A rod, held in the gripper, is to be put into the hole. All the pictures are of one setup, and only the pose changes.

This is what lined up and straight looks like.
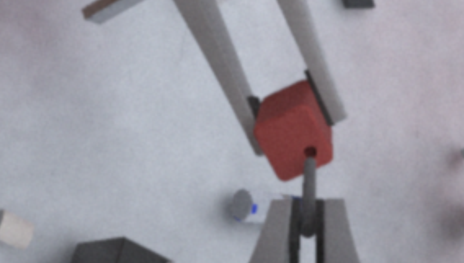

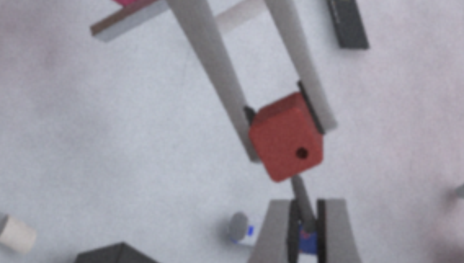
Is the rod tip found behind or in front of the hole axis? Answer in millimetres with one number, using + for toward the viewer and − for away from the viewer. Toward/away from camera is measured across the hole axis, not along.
-3
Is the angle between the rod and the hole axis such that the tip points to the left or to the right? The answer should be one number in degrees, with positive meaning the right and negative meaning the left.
-6
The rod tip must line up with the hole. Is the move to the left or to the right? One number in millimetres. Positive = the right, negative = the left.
1

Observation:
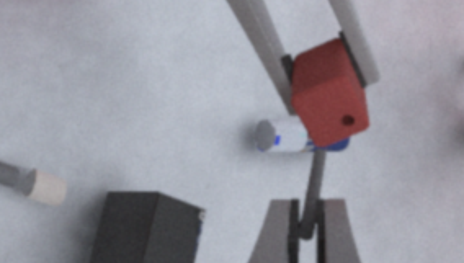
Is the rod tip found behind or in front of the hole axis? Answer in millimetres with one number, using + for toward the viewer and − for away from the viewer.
-2
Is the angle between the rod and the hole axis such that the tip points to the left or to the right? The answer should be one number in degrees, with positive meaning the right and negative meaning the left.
5
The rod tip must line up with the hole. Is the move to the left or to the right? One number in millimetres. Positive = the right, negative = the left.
9

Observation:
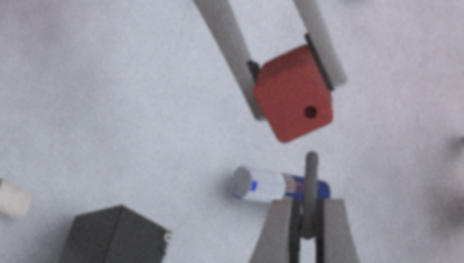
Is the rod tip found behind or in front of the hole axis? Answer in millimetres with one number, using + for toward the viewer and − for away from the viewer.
-10
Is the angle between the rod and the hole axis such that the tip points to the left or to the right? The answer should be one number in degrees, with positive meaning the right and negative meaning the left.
1
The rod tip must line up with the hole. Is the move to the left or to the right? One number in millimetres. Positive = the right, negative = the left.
-1

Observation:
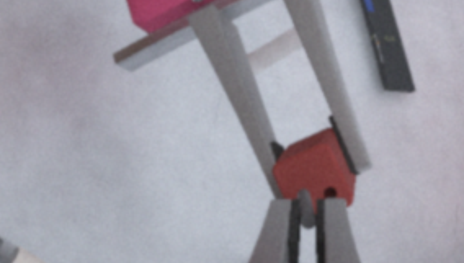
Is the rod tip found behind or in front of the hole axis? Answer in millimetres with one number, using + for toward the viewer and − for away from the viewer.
-3
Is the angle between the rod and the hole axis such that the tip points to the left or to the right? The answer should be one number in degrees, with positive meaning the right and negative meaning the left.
-6
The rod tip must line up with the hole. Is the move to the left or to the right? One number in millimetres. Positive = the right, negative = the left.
8

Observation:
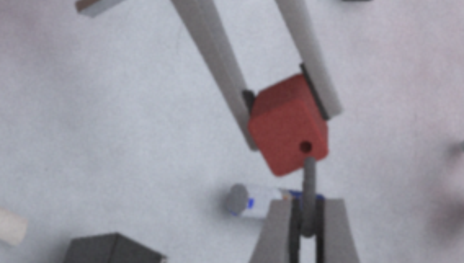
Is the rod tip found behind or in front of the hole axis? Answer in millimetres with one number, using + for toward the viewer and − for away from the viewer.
-2
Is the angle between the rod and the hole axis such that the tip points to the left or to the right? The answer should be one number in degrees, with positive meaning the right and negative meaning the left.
0
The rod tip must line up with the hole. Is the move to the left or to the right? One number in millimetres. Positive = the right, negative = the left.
-2

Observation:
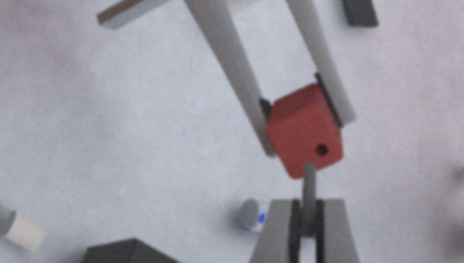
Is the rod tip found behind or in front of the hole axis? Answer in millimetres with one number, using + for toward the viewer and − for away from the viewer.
-1
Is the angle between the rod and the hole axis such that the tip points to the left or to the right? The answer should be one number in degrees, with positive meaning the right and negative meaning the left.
0
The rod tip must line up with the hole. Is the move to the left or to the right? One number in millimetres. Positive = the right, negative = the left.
4

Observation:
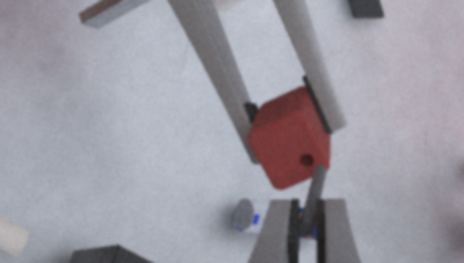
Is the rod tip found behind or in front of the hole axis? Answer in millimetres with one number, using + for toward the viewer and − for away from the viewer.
-2
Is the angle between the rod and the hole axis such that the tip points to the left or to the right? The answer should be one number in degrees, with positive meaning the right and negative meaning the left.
4
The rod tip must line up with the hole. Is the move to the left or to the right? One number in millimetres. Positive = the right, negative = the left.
-5
